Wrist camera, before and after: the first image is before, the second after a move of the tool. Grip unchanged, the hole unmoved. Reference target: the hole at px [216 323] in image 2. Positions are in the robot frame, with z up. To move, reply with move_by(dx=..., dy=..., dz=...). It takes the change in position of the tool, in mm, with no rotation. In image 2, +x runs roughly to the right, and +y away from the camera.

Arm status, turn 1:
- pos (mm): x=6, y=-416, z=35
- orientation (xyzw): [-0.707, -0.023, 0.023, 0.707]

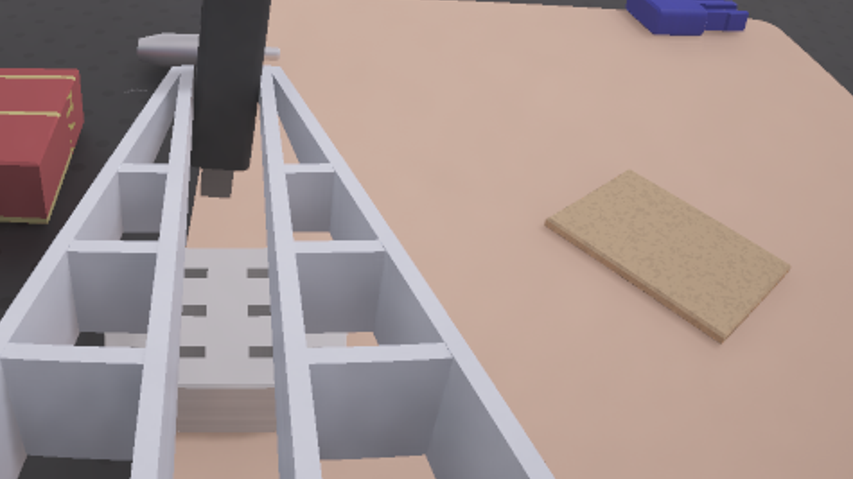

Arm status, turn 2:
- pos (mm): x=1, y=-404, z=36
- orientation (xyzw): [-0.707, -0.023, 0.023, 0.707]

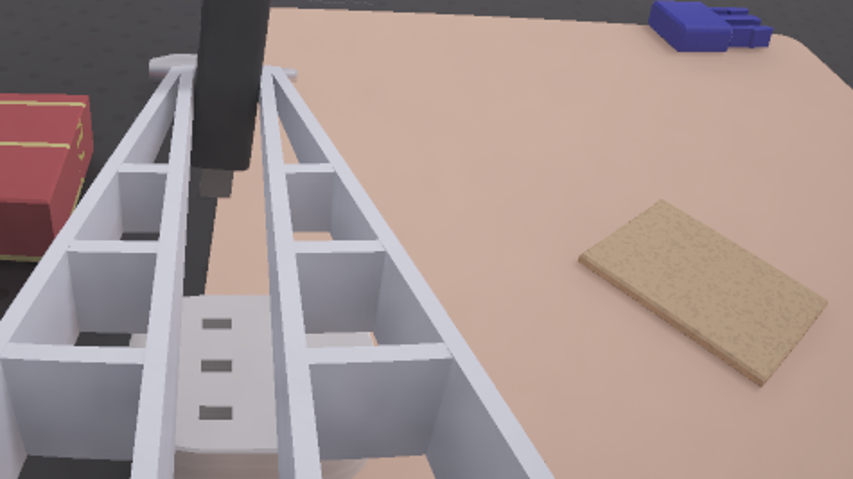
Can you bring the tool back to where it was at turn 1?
move_by(dx=5, dy=-12, dz=-1)

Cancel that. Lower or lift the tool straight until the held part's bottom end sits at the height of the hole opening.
move_by(dx=0, dy=0, dz=-27)
